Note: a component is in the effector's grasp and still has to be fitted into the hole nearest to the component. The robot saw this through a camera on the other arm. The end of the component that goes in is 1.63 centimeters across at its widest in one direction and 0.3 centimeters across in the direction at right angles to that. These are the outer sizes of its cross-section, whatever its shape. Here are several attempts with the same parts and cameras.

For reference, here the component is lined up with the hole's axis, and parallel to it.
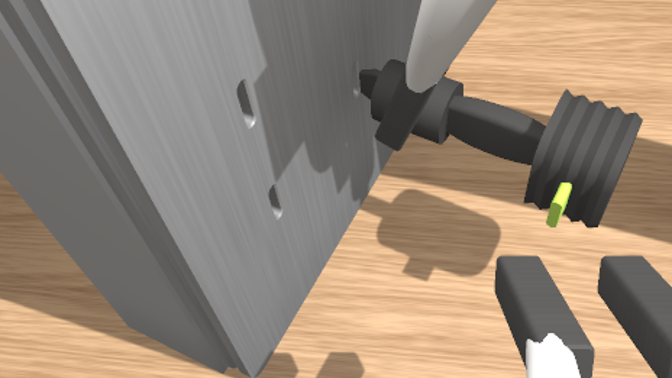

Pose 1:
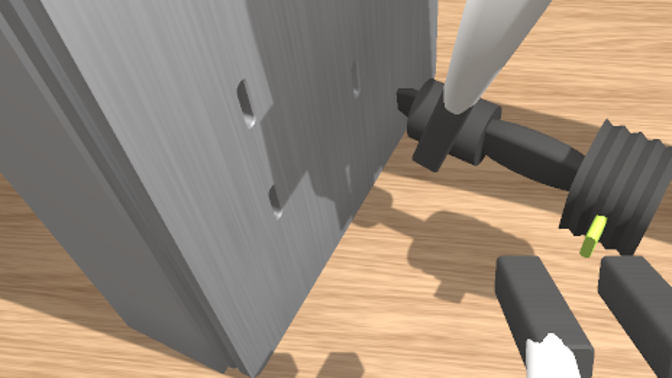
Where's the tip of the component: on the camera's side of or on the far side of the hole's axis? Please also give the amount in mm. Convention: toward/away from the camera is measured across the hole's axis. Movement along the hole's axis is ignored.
Far side, 2.2 mm

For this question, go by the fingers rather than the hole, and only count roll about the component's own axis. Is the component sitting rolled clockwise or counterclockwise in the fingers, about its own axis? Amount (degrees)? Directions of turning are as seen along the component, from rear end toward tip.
Counterclockwise, 4 degrees

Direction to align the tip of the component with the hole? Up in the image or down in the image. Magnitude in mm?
Up, 1.3 mm

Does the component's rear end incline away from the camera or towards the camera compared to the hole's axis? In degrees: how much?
Towards, 2 degrees

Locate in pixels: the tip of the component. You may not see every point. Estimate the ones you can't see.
(398, 99)

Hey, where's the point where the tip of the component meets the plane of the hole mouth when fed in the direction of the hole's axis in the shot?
(356, 84)

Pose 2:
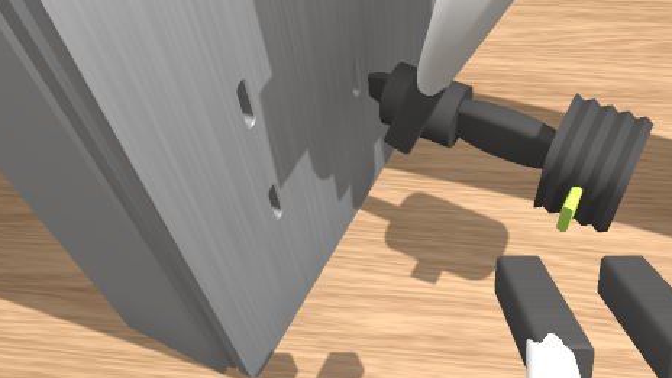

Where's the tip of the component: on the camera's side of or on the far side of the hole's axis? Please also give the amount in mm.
0.0 mm

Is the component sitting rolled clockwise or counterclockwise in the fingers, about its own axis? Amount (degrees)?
Counterclockwise, 1 degree

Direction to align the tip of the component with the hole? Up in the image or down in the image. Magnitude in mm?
0.0 mm

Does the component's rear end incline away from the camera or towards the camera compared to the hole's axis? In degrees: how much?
0 degrees

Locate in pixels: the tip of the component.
(369, 84)

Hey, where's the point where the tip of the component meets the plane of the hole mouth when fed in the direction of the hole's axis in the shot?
(356, 79)

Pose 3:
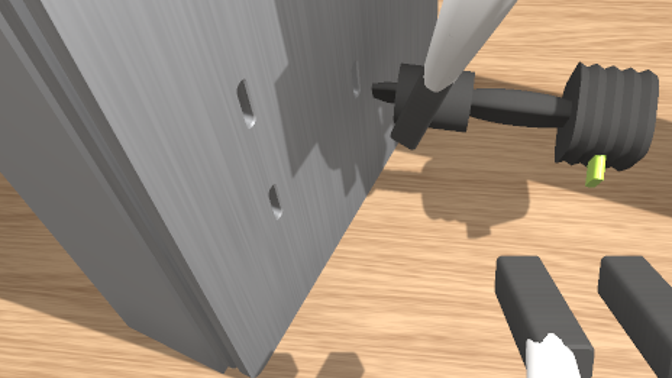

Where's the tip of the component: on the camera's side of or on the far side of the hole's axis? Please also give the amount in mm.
Far side, 2.4 mm

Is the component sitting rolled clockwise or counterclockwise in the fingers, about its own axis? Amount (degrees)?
Counterclockwise, 21 degrees

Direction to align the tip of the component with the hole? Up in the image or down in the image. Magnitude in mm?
Up, 1.6 mm

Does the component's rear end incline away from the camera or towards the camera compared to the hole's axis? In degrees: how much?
Away, 14 degrees

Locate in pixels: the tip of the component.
(372, 90)

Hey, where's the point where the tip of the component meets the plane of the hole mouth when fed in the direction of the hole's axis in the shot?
(356, 84)

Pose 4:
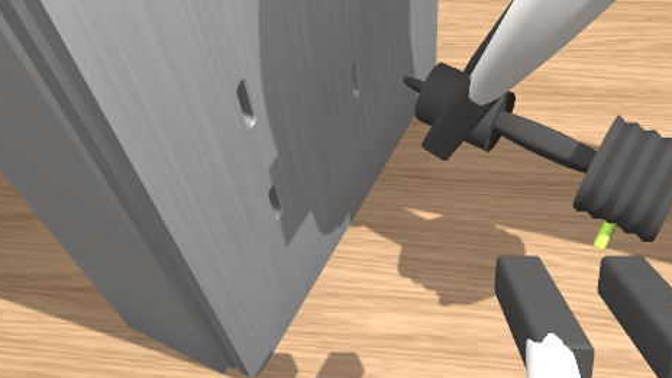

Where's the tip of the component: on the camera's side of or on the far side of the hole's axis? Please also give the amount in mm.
Camera's side, 5.8 mm

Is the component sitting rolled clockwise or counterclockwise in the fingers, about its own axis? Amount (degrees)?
Counterclockwise, 30 degrees

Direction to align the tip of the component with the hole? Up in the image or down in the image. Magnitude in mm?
Down, 5.0 mm

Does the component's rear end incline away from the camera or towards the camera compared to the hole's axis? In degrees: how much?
Towards, 3 degrees

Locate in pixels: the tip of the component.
(408, 82)

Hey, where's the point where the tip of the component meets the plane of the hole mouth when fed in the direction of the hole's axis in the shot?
(355, 63)

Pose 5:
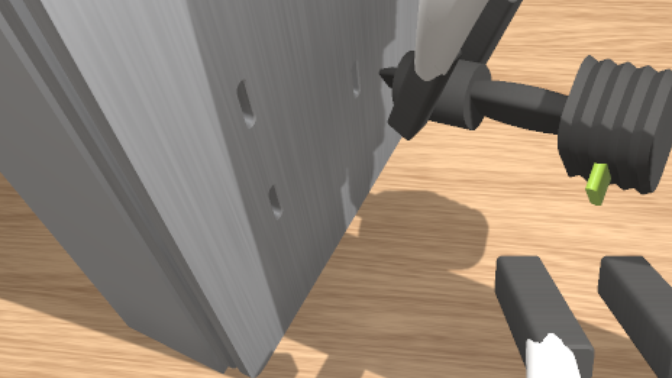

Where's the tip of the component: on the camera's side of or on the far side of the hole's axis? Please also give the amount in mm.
Camera's side, 5.2 mm

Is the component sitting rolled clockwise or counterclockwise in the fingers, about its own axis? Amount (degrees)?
Counterclockwise, 21 degrees

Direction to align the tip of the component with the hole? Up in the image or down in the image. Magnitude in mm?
Down, 3.7 mm

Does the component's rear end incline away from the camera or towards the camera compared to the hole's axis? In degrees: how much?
Towards, 10 degrees

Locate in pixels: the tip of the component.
(385, 78)

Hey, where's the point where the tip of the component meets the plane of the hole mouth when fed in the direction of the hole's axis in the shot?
(354, 67)

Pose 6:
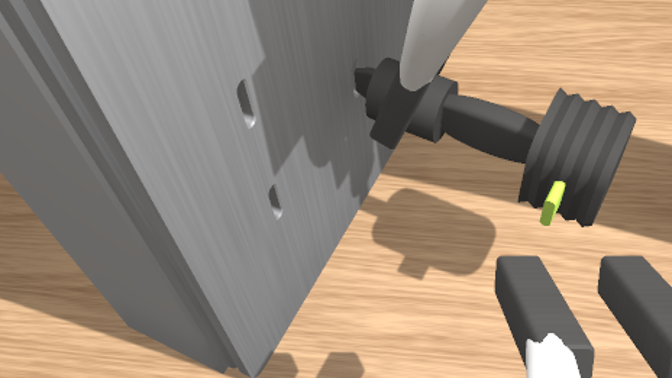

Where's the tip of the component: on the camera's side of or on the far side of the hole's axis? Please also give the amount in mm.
0.0 mm

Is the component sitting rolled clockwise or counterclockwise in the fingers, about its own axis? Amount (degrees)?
0 degrees

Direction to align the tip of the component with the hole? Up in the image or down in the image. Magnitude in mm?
Up, 0.1 mm

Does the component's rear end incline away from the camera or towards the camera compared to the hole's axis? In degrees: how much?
0 degrees

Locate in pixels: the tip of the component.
(356, 79)

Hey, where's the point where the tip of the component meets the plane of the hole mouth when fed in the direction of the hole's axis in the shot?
(356, 79)

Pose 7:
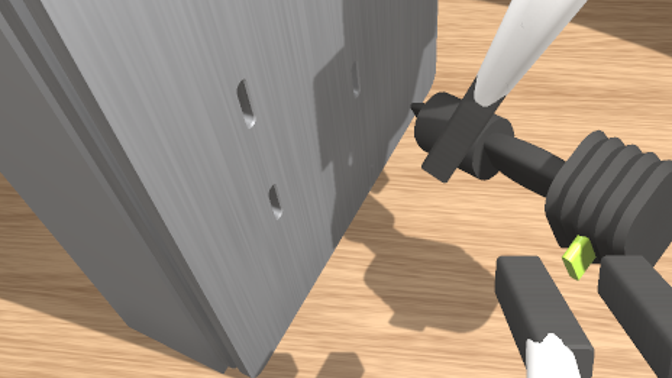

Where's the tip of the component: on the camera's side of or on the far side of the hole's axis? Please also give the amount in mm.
Far side, 4.8 mm

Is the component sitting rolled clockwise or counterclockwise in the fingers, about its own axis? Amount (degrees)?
Counterclockwise, 24 degrees

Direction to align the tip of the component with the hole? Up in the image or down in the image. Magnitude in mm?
Up, 3.6 mm

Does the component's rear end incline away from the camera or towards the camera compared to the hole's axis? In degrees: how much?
Towards, 21 degrees

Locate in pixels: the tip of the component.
(416, 113)

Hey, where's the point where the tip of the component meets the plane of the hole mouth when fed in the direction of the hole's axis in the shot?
(357, 91)
